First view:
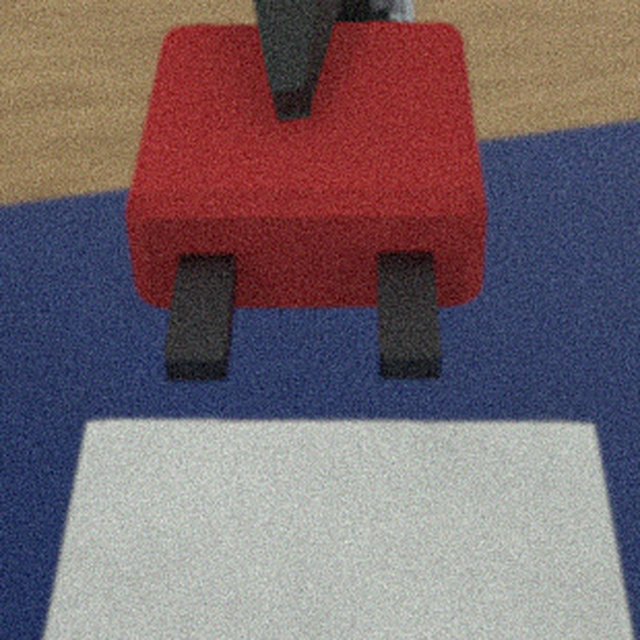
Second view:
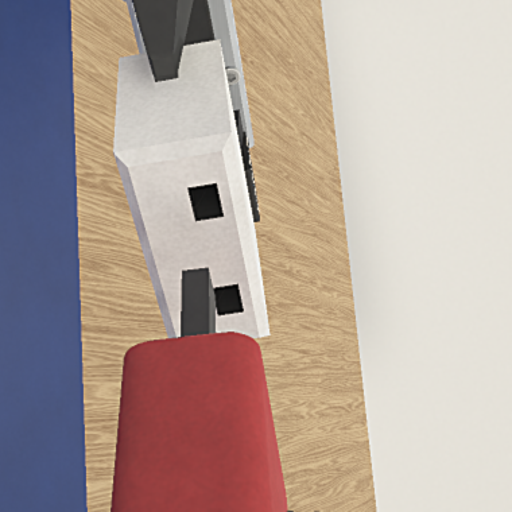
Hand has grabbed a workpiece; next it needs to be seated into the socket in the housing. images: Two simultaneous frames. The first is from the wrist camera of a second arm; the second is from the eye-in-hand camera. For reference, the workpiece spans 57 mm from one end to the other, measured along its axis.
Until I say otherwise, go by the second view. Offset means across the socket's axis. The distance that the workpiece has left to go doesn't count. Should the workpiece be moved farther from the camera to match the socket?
No
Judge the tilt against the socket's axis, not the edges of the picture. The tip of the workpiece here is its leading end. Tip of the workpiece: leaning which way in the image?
Right
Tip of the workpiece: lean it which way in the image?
Left
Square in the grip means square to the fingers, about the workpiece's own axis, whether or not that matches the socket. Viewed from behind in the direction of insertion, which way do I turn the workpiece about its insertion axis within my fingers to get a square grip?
Clockwise
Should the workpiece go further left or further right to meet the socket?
right
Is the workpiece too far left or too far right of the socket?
left
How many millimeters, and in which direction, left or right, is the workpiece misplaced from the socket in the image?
2.2 mm, left
